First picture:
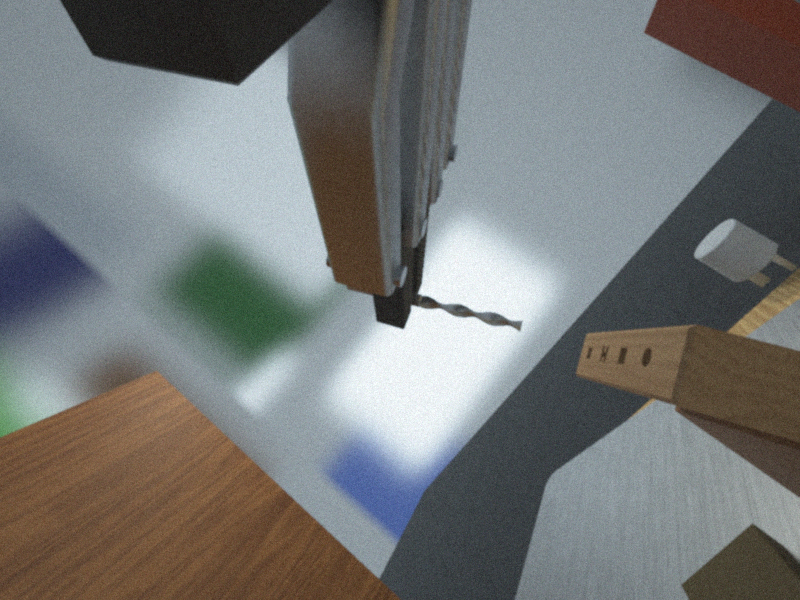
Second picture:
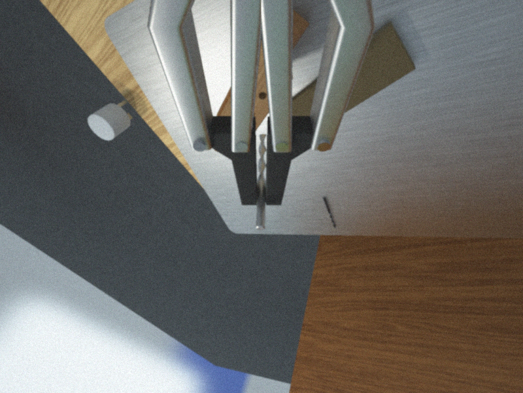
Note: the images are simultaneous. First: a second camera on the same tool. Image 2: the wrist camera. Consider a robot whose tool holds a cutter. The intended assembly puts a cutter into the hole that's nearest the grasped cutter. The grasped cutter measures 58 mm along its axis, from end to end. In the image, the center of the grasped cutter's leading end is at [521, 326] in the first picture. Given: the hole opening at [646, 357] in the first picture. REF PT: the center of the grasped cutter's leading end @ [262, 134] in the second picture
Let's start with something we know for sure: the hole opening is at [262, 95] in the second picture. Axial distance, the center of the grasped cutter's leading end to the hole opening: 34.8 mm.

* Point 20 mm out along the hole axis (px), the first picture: [573, 337]
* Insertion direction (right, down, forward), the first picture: [0.95, 0.27, -0.18]
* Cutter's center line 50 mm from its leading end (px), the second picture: [260, 212]
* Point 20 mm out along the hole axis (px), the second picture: [262, 115]
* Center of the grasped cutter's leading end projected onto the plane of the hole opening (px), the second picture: [262, 98]
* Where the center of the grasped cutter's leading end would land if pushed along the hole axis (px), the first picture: [643, 360]
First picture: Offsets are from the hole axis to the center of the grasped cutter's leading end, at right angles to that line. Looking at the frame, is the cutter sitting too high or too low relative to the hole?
Too low
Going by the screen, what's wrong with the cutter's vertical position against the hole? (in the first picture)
It's low
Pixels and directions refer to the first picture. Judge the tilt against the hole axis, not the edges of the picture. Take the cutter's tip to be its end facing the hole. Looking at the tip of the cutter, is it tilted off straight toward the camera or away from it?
Toward
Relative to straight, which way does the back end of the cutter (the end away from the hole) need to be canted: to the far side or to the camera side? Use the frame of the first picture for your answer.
Camera side
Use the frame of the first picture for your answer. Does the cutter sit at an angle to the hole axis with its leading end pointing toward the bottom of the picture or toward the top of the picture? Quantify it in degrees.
Up, 2°
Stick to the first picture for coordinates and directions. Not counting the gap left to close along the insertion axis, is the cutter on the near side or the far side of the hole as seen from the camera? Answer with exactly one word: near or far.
far
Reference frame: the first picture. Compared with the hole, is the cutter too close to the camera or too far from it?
Too far
